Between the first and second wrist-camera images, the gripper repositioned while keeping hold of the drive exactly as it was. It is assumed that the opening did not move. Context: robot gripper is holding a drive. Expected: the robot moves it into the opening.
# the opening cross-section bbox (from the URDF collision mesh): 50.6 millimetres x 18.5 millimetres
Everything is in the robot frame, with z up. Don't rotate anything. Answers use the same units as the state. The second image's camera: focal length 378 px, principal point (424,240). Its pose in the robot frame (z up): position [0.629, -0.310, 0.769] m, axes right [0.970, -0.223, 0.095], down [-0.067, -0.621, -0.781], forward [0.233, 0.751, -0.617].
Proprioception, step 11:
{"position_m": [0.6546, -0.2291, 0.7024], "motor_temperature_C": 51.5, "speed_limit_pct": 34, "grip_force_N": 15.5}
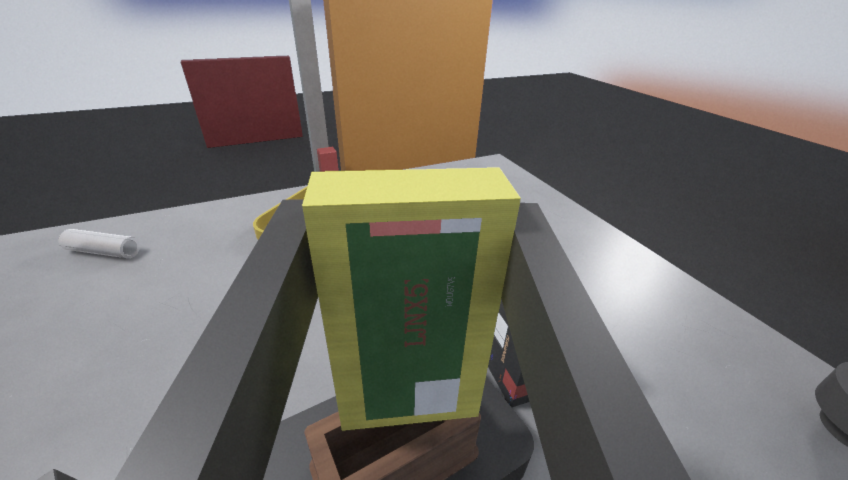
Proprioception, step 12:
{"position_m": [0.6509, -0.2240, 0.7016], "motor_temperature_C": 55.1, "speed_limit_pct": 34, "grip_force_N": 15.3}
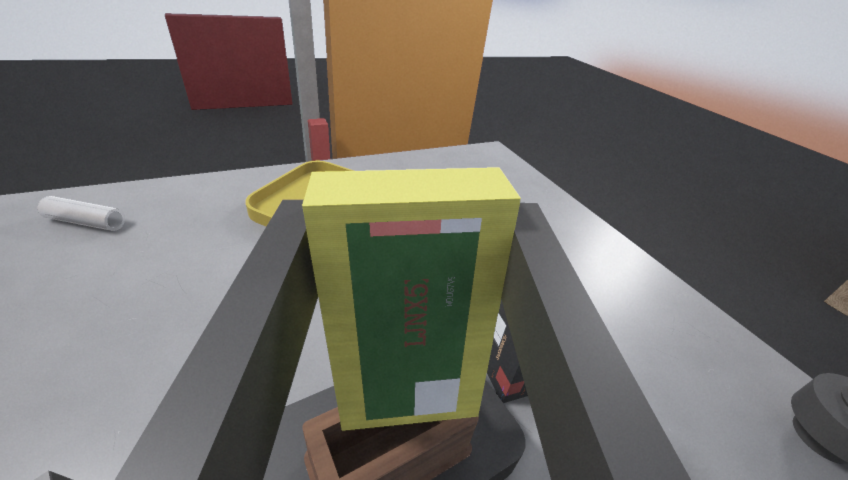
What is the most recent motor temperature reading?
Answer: 55.1 C
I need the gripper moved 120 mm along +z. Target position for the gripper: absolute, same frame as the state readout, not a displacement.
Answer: [0.6509, -0.2240, 0.8216]
